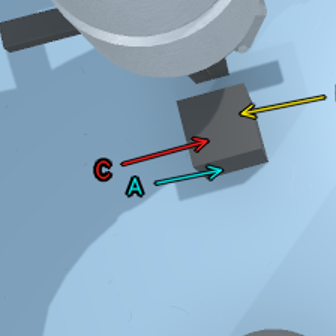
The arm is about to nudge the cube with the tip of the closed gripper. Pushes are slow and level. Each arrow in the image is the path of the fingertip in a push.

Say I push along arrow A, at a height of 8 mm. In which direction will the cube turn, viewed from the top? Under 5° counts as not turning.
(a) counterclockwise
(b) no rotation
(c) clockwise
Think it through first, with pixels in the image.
The push goes from [156, 183] to [220, 170].
In the image, it goes mostly right.
The center of mass is at [224, 132]. Projected to the push's height, it's at [227, 136].
The push's line passes below the center of mass.
Pushing right, below the center of mass, turns it counterclockwise.
Answer: a
